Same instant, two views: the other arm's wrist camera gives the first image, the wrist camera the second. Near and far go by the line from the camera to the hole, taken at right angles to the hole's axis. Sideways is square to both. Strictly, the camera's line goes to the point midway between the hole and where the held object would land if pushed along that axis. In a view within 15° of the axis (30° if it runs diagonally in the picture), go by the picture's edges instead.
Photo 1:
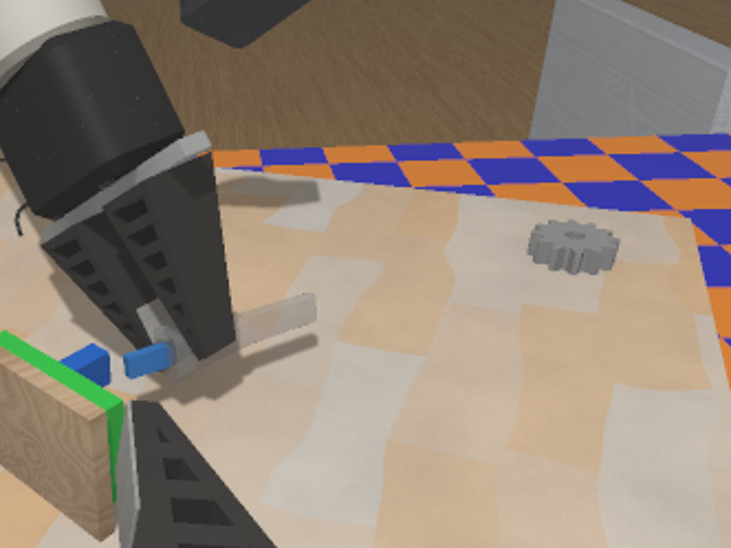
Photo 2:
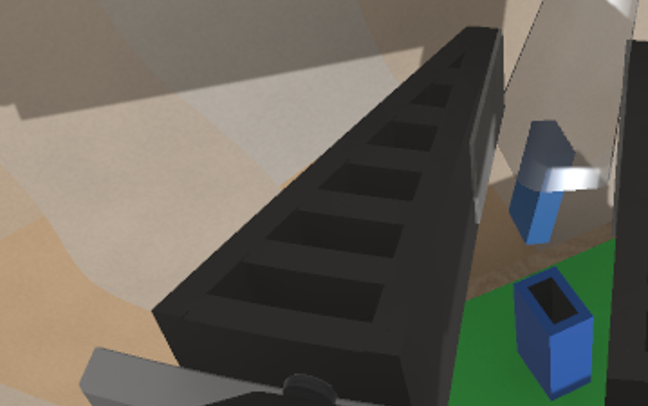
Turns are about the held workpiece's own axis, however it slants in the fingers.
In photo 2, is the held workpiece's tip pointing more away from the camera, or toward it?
away
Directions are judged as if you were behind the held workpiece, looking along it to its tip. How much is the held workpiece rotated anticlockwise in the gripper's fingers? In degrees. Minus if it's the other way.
28
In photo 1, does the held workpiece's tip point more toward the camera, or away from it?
toward
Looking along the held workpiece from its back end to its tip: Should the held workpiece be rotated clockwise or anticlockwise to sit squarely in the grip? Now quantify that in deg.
28 deg clockwise
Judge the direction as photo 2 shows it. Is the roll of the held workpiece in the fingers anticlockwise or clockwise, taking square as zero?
anticlockwise
